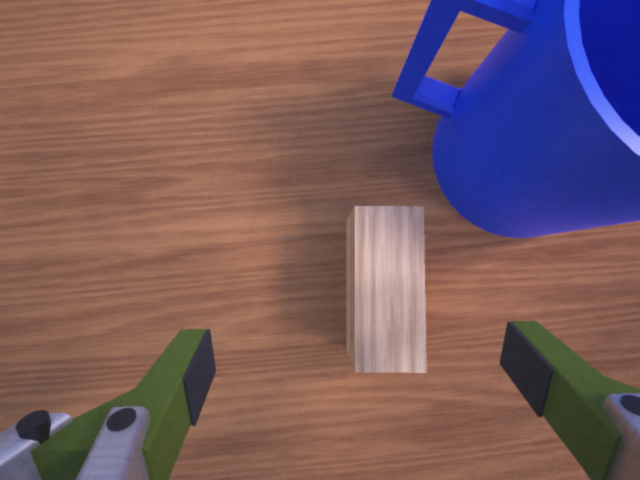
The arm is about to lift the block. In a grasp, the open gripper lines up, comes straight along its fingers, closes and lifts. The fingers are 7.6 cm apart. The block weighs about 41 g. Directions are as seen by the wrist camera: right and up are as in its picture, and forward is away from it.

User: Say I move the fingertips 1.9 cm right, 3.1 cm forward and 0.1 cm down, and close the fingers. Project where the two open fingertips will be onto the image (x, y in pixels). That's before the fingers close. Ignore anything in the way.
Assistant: [295, 325] and [511, 319]

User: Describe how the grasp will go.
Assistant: The fingers miss it, and close on air.

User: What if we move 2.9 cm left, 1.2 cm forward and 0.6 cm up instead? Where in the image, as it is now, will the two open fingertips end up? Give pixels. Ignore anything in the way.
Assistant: [127, 316] and [383, 310]

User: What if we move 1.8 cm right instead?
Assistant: [282, 350] and [571, 342]
